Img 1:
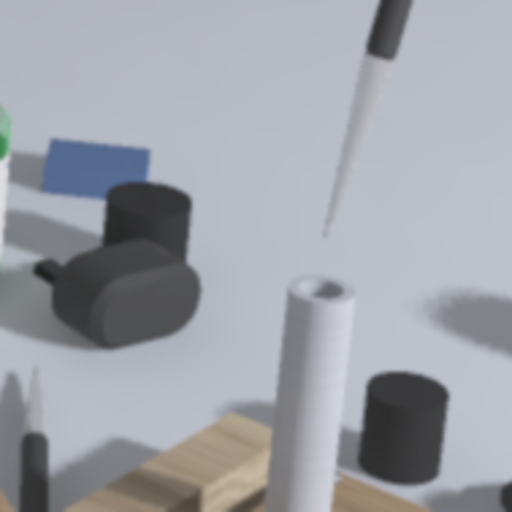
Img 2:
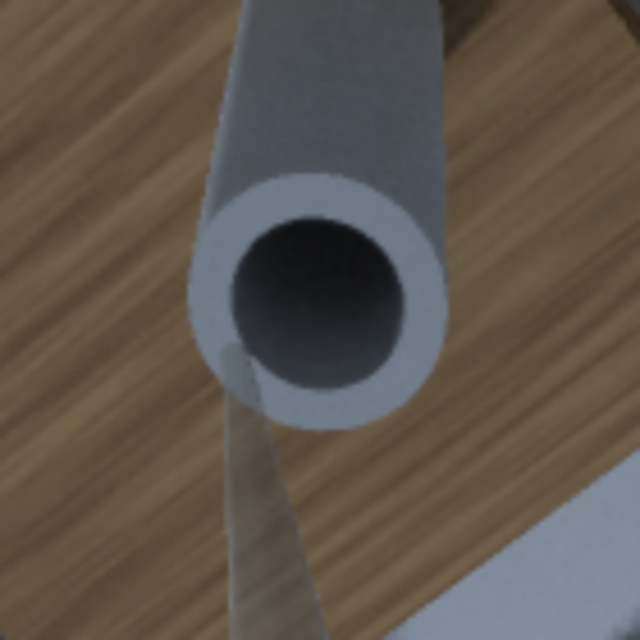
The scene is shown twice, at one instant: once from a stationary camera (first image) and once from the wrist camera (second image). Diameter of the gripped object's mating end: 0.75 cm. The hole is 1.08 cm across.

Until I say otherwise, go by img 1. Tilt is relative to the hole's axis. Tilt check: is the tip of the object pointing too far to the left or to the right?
left
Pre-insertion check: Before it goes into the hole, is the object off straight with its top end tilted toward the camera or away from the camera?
Its top end is tilted 12° away from the camera.
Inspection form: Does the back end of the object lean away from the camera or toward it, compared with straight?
The back end leans 12° away from the camera.
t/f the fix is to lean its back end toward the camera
true
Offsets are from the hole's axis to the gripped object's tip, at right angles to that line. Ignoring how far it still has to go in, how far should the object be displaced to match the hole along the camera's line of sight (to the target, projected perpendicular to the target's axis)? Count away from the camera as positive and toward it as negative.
+5 mm
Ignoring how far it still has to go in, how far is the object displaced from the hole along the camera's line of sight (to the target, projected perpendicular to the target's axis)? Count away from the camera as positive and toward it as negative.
-5 mm
